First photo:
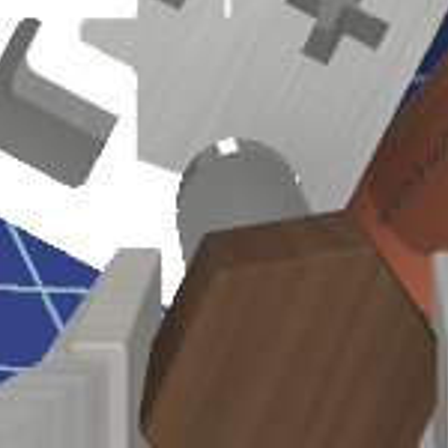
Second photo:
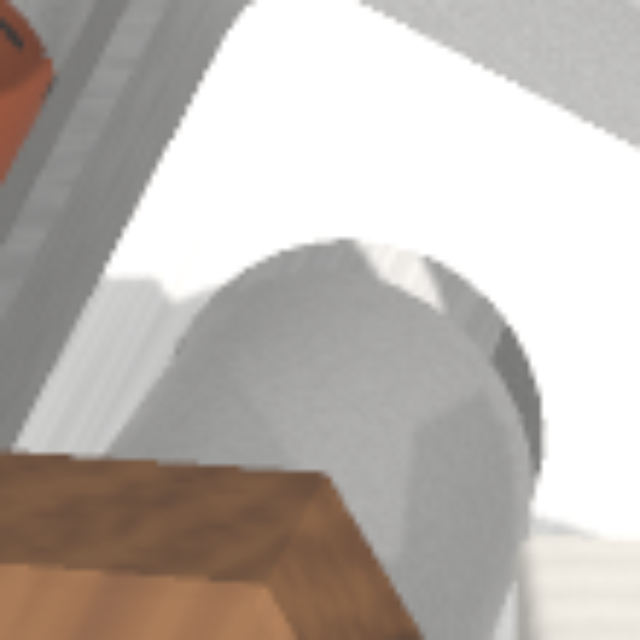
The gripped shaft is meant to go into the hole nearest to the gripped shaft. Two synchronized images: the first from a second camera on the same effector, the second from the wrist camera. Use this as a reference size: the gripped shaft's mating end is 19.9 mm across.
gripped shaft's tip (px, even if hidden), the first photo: [238, 208]
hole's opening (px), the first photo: [239, 202]
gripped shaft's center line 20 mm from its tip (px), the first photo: [260, 271]
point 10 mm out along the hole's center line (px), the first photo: [232, 230]
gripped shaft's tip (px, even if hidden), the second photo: [350, 451]
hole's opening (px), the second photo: [350, 432]
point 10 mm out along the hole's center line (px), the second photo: [356, 523]
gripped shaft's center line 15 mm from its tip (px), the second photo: [277, 585]
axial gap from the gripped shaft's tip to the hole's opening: 2.2 mm
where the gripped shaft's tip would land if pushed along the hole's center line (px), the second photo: [349, 432]
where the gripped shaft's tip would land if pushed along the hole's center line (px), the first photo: [239, 202]

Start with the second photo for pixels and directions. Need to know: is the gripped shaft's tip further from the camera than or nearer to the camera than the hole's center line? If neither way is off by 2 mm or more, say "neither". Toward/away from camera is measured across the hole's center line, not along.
neither

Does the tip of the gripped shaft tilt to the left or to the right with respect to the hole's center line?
right

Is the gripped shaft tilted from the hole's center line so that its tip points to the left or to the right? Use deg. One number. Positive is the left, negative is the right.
-15

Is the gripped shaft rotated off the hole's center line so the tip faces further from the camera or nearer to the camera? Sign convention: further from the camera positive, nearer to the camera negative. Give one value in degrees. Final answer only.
2

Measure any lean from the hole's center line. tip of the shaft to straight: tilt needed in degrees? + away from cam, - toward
-2°
